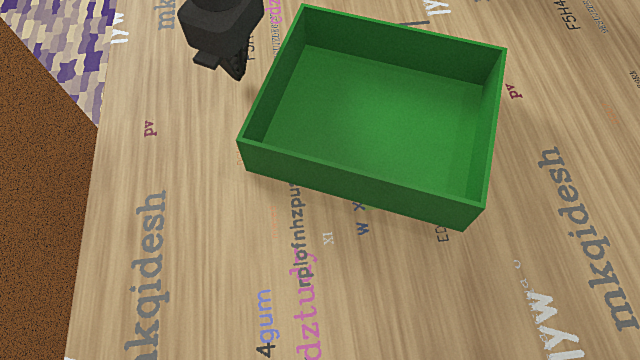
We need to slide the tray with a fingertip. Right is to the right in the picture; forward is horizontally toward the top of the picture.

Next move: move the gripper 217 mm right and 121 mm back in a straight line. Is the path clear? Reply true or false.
false
